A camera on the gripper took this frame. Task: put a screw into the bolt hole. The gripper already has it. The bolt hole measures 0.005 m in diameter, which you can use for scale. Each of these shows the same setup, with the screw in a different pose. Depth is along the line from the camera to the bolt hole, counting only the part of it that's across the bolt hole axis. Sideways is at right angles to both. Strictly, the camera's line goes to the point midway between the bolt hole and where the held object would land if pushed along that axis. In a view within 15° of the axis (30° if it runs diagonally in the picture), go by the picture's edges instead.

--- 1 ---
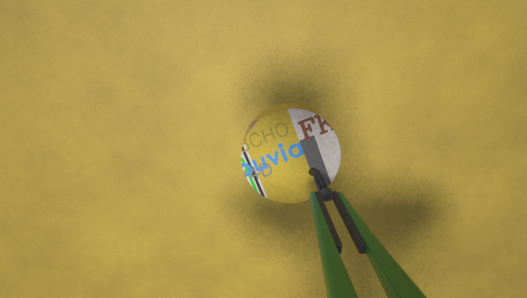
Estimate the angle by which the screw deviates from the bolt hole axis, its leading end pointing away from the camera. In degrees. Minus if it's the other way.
-1
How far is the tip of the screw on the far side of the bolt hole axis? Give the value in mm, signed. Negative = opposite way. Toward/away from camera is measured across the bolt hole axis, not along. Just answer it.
+0.8
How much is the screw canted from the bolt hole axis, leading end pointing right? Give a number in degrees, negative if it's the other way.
0
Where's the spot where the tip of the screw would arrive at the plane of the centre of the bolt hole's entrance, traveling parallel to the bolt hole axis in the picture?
(315, 171)

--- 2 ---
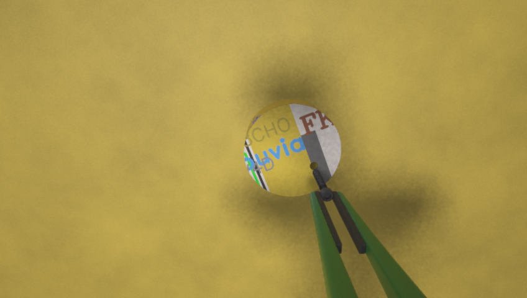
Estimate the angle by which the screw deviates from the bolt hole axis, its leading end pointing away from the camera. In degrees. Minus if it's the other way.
0
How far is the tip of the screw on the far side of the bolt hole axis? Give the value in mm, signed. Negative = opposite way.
+1.5
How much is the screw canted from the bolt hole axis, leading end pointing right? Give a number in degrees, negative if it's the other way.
0
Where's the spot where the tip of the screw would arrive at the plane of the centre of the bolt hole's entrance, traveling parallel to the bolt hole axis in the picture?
(313, 168)

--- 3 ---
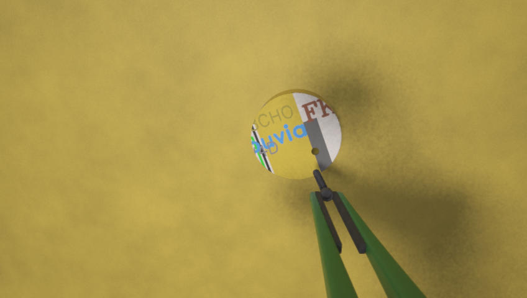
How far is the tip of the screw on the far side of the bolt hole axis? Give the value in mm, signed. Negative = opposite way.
+5.6
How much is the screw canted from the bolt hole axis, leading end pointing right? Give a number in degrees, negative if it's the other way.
-8
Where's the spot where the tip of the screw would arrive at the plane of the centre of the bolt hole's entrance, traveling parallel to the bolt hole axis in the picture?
(314, 159)

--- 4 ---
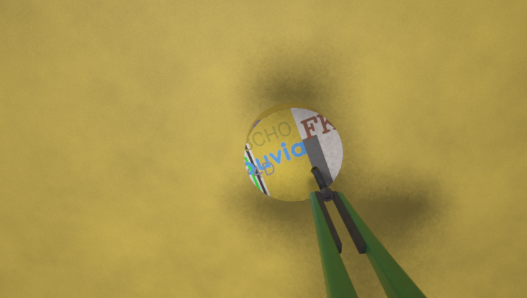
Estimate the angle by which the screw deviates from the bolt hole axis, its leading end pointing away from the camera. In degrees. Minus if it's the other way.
0
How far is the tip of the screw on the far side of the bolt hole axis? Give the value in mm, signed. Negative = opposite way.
0.0
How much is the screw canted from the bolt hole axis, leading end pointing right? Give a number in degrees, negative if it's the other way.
0
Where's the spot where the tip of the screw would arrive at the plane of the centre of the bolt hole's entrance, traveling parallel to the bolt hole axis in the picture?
(315, 170)

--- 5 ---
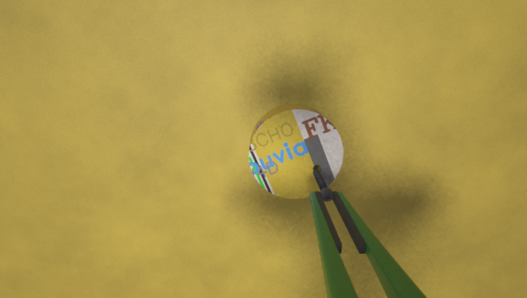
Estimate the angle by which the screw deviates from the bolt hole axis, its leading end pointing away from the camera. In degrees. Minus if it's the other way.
0
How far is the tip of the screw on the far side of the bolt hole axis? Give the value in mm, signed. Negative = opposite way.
-2.5
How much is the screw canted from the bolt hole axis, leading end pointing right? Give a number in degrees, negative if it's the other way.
0
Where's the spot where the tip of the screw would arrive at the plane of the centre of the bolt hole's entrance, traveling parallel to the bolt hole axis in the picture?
(313, 166)

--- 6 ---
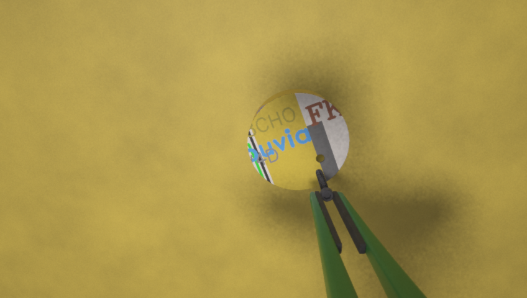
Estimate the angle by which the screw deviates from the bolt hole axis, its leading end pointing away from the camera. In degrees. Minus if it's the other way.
0
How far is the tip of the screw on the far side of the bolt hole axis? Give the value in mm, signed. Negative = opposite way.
+7.5
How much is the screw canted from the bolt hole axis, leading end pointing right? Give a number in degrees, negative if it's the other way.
0
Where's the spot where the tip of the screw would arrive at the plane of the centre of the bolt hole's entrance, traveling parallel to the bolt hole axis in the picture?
(318, 172)

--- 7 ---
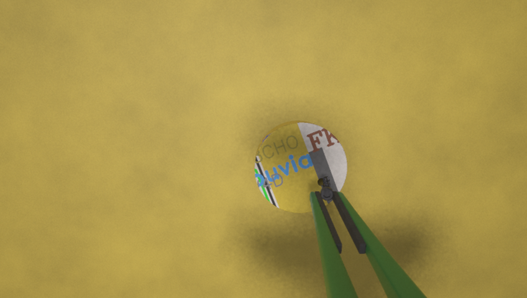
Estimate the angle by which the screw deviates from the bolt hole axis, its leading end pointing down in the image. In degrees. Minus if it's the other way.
+1
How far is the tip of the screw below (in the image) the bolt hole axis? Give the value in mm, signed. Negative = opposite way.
-4.7
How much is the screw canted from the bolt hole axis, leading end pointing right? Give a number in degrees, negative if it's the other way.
+12
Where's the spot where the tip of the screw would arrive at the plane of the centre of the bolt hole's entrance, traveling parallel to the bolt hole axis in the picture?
(322, 174)

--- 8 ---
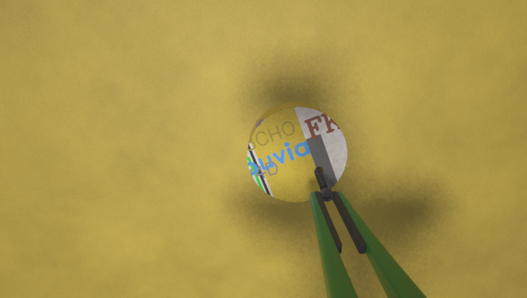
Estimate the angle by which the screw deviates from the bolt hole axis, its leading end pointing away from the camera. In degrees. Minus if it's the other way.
-1
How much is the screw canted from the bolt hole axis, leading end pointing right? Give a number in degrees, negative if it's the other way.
+2
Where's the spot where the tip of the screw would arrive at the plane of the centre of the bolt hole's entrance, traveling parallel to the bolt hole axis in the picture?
(317, 171)
